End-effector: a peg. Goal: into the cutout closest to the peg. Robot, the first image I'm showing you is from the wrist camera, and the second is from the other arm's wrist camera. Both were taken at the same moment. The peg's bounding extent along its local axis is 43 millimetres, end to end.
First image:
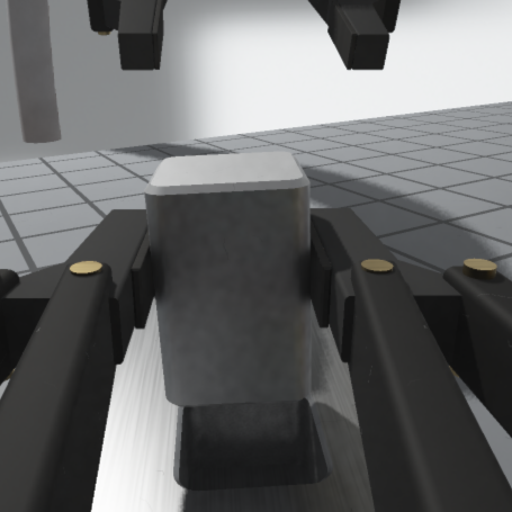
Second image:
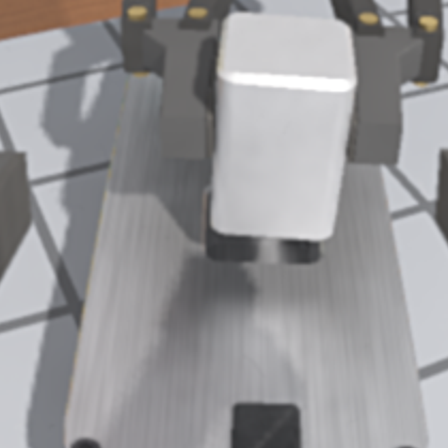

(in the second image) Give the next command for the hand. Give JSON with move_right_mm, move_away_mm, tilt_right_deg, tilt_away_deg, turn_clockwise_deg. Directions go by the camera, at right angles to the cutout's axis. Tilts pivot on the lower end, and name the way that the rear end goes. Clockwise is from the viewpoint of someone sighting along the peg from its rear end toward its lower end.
{"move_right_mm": -2.1, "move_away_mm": 6.0, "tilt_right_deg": -1, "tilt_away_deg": 0, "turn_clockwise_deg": -2}
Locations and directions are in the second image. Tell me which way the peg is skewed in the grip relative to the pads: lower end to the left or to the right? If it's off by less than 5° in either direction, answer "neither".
neither
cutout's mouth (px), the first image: (249, 432)
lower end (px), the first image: (237, 367)
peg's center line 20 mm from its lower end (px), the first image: (233, 281)
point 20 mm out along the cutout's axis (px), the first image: (246, 349)
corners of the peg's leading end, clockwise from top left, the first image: (181, 340), (292, 335), (306, 401), (170, 407)
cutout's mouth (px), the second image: (262, 221)
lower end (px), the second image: (272, 200)
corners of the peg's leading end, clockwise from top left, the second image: (221, 163), (324, 170), (327, 240), (215, 233)
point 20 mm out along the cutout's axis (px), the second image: (266, 158)
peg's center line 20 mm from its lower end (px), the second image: (279, 133)
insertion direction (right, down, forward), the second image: [-0.04, 0.77, 0.64]
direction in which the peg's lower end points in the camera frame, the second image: [-0.05, 0.76, 0.65]
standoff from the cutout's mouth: 12 mm
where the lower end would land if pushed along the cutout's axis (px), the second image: (269, 237)
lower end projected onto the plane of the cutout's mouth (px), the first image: (239, 415)
